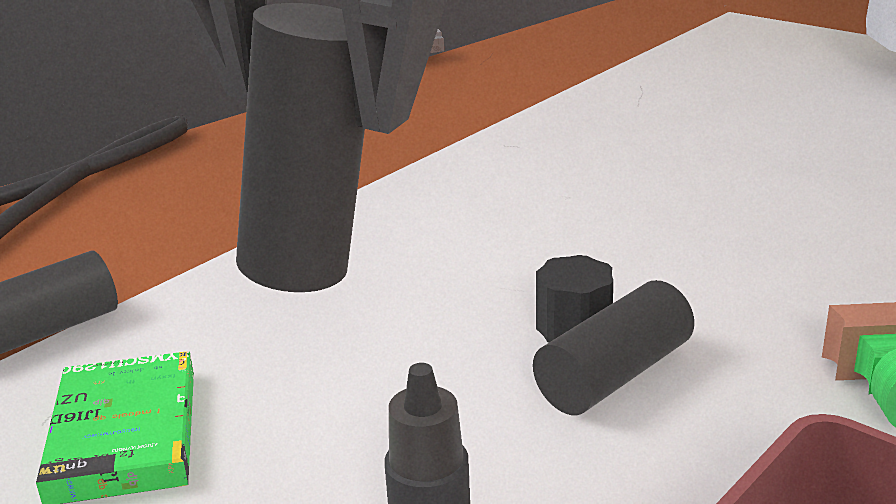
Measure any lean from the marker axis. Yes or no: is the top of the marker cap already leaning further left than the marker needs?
no
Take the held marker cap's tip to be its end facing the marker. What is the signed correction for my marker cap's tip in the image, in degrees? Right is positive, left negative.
11.0°
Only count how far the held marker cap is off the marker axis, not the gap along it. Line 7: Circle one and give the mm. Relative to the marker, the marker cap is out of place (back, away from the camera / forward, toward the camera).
Forward, toward the camera, 5 mm
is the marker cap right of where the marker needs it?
no
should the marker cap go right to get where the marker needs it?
yes
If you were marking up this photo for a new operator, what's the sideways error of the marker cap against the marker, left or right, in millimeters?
Left, 21 mm
